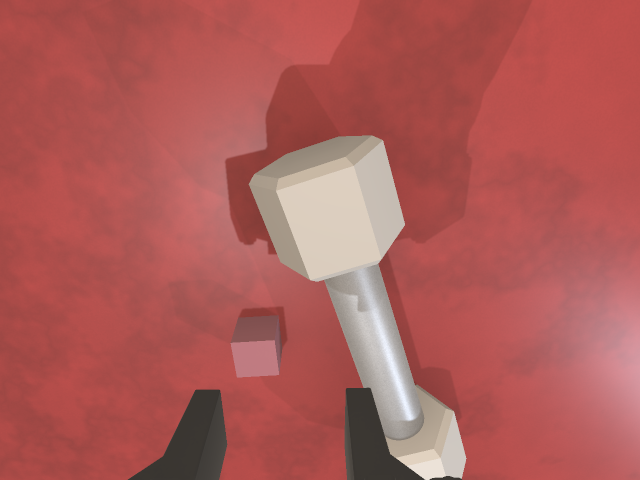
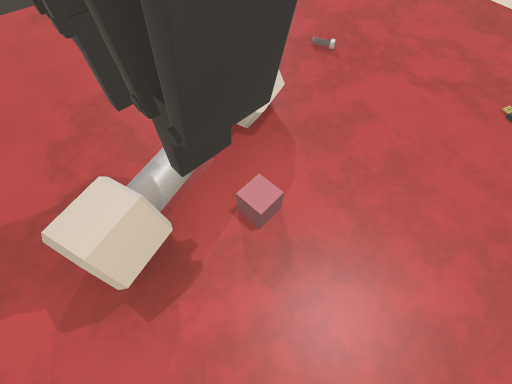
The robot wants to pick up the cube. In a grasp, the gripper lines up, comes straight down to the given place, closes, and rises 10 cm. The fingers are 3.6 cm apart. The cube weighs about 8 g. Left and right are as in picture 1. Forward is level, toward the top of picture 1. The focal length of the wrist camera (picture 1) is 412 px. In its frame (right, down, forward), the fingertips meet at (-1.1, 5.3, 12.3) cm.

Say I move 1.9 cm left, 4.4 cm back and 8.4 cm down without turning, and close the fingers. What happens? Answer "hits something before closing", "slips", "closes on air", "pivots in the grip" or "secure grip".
secure grip
